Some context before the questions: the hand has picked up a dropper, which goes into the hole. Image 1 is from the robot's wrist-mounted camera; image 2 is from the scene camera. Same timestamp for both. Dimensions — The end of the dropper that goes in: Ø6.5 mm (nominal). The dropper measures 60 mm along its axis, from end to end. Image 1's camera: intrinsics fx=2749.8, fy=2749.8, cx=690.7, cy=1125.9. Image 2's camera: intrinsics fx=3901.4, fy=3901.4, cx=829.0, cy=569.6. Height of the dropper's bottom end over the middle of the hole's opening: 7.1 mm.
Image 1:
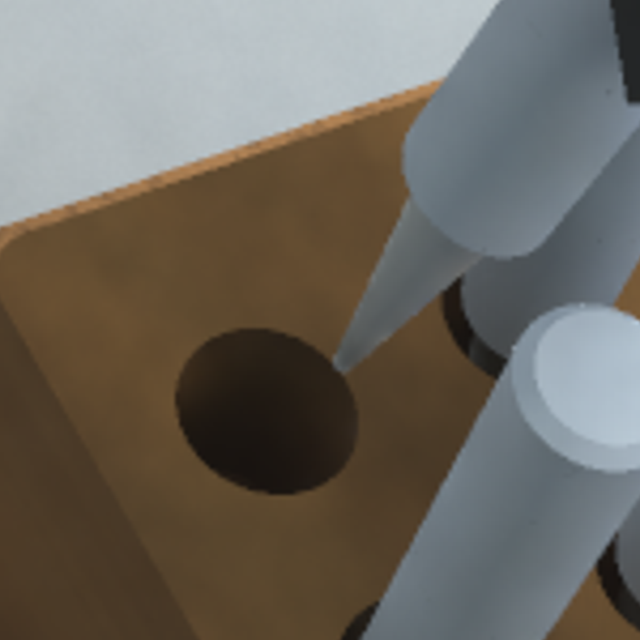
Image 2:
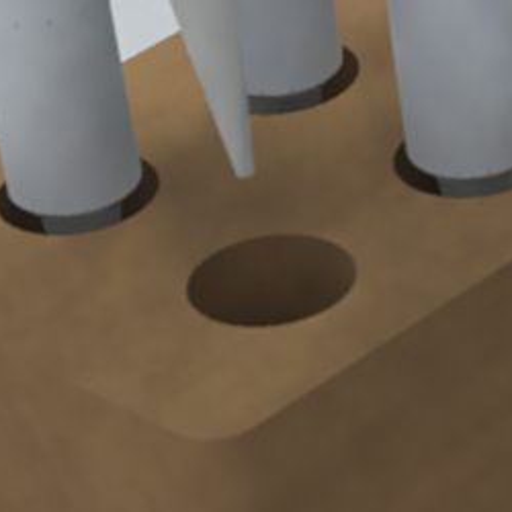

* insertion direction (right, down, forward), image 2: [0.05, 0.80, 0.60]
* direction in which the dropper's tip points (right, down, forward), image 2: [0.15, 0.87, 0.47]

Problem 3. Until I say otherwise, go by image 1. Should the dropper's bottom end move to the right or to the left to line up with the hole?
left
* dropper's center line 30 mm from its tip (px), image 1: [546, 93]
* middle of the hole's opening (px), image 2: [271, 280]
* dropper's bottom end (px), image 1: [342, 364]
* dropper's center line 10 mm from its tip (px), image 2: [214, 44]

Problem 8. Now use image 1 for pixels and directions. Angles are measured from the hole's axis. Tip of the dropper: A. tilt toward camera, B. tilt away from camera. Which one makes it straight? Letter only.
B

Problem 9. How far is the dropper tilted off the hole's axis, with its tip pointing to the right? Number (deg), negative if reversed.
-9

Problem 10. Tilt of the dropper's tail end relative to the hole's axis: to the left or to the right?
right

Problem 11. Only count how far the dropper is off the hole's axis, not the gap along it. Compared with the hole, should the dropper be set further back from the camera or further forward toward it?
Further forward
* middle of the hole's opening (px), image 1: [268, 411]
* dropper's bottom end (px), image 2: [245, 173]
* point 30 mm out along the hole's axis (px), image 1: [367, 154]
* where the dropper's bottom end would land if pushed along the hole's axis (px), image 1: [319, 417]
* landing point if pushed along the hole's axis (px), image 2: [259, 256]

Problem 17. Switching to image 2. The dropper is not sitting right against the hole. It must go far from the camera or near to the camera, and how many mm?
Near to the camera, by 3.5 mm.

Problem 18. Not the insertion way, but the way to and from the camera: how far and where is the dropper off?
3.5 mm too far from the camera

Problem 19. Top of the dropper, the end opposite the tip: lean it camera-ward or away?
Camera-ward

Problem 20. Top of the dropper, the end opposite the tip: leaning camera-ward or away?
Away
